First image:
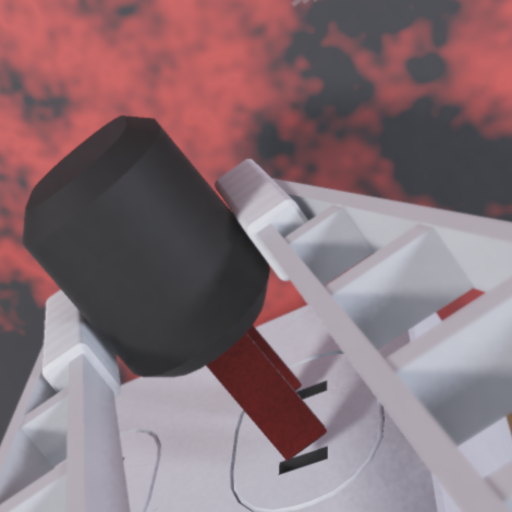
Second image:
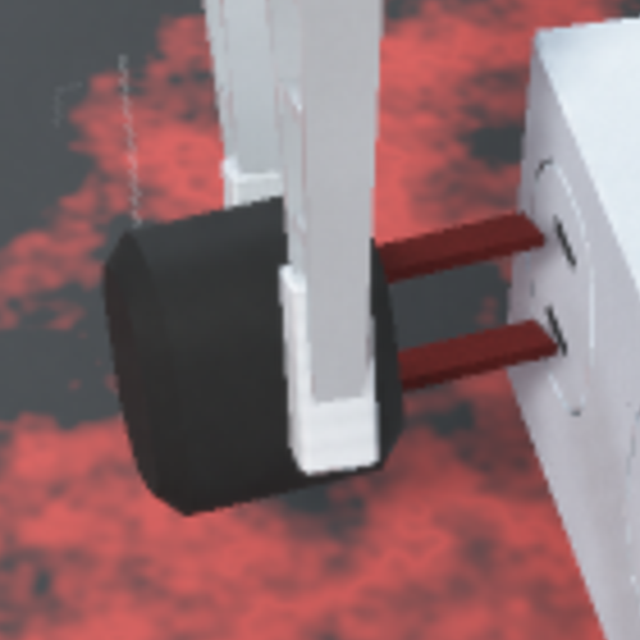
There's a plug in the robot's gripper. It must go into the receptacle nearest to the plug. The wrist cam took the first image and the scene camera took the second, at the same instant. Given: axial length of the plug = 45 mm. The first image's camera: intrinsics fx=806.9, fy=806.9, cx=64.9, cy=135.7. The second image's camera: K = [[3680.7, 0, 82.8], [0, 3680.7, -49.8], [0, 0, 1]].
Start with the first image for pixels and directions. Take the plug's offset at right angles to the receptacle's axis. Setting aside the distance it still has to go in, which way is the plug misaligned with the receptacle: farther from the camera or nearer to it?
Nearer
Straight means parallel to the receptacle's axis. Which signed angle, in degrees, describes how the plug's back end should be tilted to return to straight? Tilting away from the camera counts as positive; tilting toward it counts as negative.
-4°
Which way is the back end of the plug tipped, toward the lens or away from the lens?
Away from the lens
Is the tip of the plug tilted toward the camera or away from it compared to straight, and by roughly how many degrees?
Toward the camera, 4°
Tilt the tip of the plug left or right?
Left
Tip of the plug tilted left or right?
Right
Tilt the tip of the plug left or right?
Left
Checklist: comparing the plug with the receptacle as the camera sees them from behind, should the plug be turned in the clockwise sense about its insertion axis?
Yes
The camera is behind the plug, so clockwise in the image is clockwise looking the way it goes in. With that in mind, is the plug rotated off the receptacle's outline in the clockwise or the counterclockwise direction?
It's rotated off in the counterclockwise direction.
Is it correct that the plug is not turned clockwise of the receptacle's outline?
Yes
